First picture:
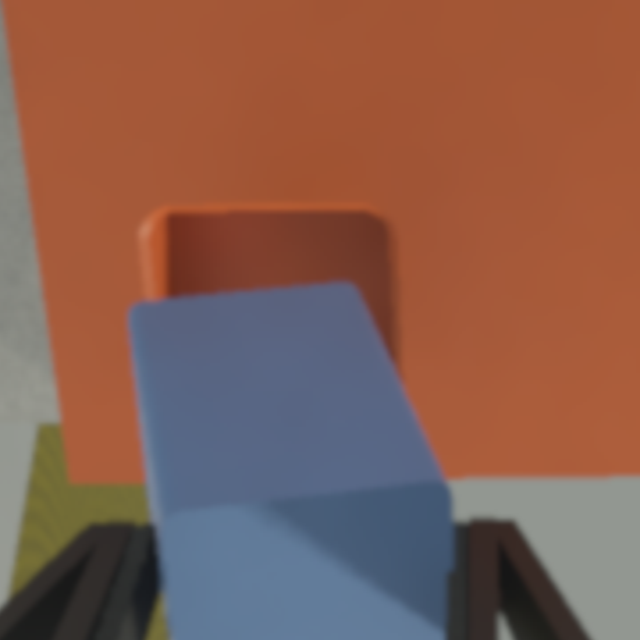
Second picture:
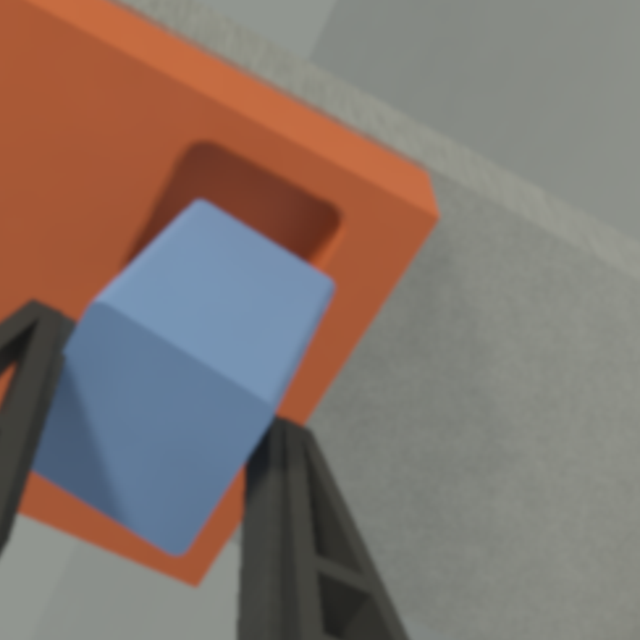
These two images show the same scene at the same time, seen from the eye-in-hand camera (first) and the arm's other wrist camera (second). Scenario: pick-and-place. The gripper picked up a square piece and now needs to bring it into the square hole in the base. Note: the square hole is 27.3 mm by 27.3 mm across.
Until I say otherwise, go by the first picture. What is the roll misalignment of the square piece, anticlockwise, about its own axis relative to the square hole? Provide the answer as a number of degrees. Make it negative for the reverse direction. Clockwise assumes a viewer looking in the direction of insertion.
0
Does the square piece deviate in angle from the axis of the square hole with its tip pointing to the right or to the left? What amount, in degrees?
Left, 13 deg
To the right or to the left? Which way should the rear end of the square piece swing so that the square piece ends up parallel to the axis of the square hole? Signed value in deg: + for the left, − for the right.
13
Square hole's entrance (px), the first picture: (274,325)
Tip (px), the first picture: (252,396)
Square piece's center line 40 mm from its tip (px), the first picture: (309,594)
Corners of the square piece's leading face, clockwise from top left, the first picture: (125,302), (359,280), (367,482), (149,508)
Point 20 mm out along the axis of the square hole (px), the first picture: (255,399)
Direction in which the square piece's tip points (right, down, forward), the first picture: [-0.24, -0.48, 0.85]
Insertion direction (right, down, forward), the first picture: [-0.01, -0.48, 0.88]
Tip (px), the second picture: (228,306)
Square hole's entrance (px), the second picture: (232,248)
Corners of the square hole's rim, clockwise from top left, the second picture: (194,137), (349,217), (266,349), (117,278)
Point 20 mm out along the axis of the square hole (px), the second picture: (227,305)
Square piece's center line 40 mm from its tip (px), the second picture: (148,418)
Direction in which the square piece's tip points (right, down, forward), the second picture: [0.18, -0.36, 0.92]
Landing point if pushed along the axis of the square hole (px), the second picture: (233,250)
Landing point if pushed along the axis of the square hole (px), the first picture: (271,324)
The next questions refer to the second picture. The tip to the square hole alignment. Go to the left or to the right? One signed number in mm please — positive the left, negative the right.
0.2
